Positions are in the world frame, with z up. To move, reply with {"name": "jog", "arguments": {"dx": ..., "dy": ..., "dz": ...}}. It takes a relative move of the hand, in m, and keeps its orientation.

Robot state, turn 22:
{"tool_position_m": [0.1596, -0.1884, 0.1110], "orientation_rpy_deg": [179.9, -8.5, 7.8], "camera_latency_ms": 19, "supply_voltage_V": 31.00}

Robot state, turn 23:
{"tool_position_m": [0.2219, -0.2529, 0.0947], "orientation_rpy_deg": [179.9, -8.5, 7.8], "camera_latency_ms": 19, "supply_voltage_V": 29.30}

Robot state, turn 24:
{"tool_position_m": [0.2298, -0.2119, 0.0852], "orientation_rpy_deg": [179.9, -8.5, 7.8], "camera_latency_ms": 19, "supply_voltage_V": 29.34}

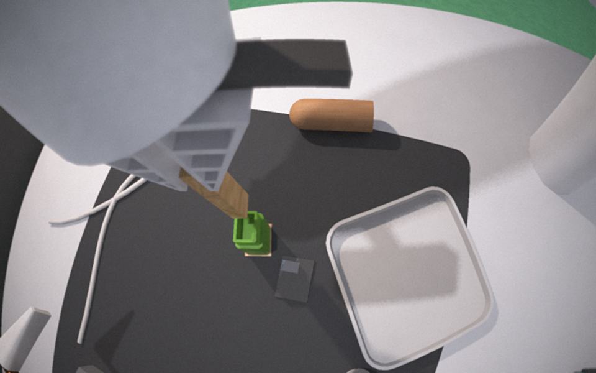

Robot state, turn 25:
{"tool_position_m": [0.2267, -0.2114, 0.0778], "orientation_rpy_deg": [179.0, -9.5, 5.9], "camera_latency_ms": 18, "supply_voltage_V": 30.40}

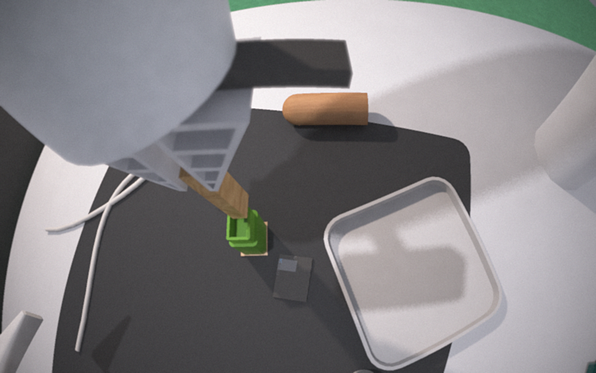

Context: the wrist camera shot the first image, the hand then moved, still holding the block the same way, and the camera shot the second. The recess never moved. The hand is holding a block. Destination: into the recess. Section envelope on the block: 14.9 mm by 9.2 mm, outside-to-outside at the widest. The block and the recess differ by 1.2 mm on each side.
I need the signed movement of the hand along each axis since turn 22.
[0.0671, -0.0230, -0.0332]
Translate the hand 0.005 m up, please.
{"name": "jog", "arguments": {"dx": 0.0000, "dy": 0.0000, "dz": 0.0050}}
